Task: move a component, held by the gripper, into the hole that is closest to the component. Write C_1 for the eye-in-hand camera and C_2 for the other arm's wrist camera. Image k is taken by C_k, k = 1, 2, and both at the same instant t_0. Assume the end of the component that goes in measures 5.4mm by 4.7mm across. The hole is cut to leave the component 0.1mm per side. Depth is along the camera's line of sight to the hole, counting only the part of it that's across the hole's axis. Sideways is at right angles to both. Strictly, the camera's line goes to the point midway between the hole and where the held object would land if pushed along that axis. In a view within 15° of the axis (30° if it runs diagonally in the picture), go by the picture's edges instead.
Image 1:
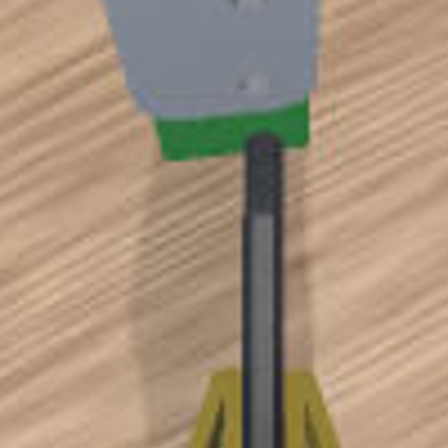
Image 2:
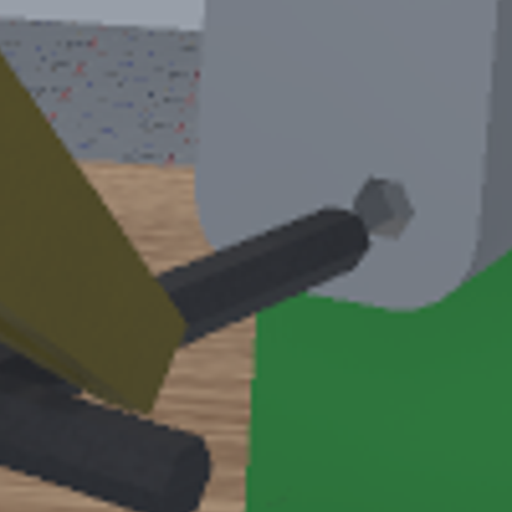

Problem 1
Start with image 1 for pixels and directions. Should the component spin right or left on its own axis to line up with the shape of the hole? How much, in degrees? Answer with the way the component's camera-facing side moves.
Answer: left, 3 degrees
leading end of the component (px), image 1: (263, 138)
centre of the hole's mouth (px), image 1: (257, 84)
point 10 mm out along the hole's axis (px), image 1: (264, 149)
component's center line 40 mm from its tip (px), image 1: (263, 430)
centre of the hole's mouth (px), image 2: (383, 208)
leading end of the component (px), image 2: (344, 236)
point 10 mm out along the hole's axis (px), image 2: (335, 235)
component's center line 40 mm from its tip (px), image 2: (43, 364)
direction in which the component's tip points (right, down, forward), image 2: [0.47, -0.18, 0.86]
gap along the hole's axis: 0.008 m
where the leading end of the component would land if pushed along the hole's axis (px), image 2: (382, 214)
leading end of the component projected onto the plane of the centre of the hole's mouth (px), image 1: (257, 86)
